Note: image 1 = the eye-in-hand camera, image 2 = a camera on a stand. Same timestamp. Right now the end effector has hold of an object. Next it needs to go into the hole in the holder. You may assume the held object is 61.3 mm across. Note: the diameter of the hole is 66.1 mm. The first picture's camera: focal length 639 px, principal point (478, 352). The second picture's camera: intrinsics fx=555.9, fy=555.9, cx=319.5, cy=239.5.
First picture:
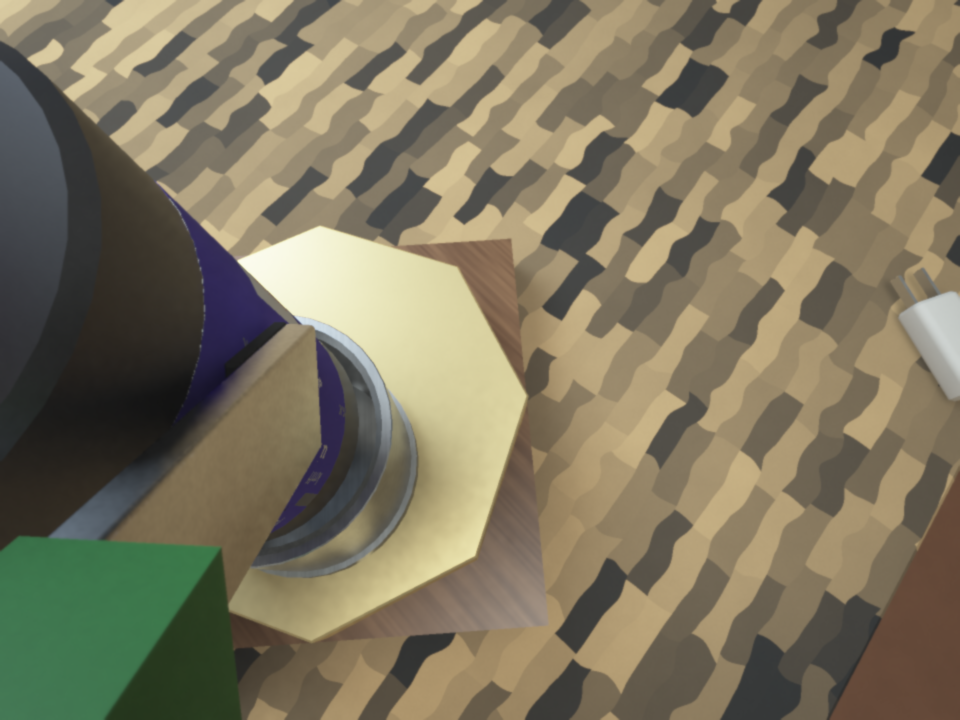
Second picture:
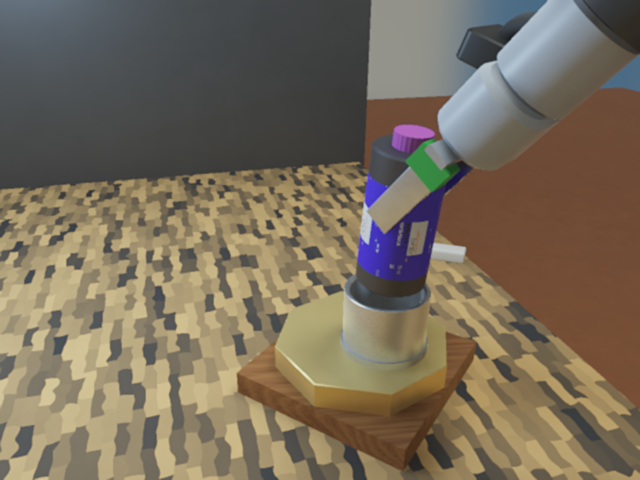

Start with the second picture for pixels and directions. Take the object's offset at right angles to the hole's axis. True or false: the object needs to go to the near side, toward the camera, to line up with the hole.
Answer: False
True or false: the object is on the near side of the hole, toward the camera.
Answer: True
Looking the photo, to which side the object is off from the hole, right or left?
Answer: Right
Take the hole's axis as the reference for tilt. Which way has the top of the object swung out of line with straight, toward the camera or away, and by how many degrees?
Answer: Toward the camera, 3.8°
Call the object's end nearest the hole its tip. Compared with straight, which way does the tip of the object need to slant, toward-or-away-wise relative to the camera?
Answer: Toward the camera
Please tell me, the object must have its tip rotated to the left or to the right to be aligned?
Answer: To the right.
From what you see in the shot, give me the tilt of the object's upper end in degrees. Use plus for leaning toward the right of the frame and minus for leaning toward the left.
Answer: 4.4°
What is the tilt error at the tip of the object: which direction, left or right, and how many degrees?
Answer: Left, 4.4°
